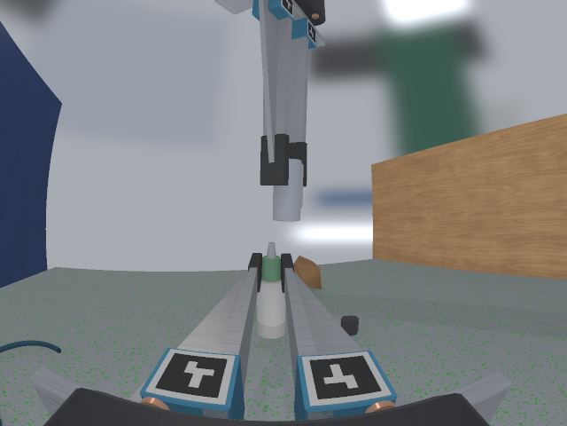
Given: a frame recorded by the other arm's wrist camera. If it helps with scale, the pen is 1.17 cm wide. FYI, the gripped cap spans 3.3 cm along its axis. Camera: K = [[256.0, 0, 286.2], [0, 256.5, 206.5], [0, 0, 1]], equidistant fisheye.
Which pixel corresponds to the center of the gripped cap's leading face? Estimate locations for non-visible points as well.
(286, 220)
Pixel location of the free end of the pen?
(271, 242)
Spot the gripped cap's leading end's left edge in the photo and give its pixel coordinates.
(272, 219)
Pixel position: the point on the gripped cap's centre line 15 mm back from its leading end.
(287, 192)
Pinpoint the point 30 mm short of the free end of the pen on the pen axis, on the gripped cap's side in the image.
(272, 190)
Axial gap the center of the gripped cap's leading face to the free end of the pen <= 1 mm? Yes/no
no
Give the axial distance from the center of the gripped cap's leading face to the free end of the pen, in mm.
14 mm
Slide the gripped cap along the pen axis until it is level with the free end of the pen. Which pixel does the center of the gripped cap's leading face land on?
(286, 244)
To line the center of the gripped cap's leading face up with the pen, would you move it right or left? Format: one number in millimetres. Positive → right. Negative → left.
-8
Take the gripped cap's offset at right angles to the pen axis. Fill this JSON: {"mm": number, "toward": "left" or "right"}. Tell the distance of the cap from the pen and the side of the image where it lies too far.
{"mm": 8, "toward": "right"}
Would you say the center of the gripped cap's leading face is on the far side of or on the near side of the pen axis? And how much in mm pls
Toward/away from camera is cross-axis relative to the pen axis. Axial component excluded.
Unclear from this view: somewhere between 7 mm to the near side and 6 mm to the far side. I'd look again from closer, or from another side.
